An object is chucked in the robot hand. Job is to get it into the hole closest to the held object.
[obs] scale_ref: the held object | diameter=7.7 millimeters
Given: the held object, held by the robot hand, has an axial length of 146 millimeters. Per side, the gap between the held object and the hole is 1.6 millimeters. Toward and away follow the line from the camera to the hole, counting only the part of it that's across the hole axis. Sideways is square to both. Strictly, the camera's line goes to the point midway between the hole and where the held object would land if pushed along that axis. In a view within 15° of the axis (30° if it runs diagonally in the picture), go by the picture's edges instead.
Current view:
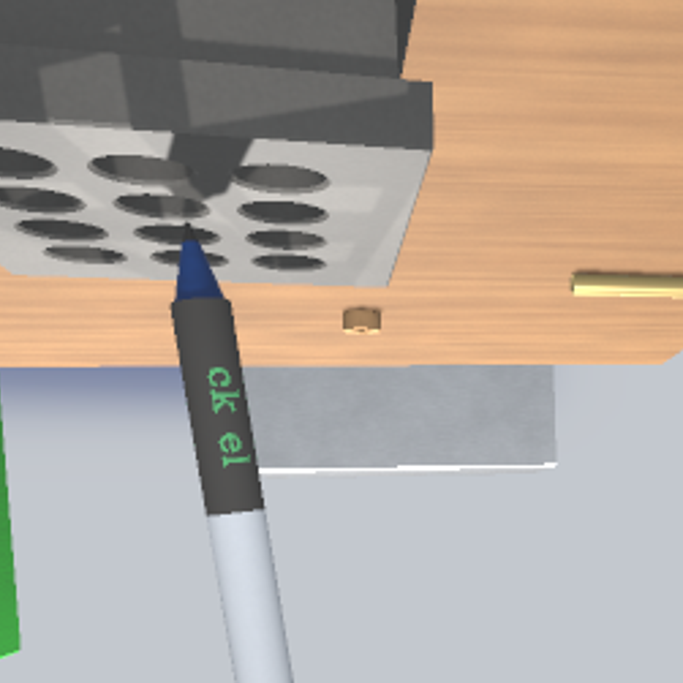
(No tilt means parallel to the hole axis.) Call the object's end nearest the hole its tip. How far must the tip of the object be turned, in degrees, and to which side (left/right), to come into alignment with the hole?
6 degrees, right
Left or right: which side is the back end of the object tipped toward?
Right
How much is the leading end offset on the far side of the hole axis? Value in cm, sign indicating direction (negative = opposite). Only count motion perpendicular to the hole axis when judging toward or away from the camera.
0.1
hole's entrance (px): (162, 207)
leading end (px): (186, 222)
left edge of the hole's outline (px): (116, 203)
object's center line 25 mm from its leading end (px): (218, 411)
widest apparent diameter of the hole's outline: 91 px
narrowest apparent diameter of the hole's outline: 22 px
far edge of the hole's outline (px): (163, 217)
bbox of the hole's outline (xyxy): [116, 195, 207, 218]
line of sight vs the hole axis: 76 degrees
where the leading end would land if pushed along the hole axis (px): (186, 210)
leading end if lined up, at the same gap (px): (163, 219)
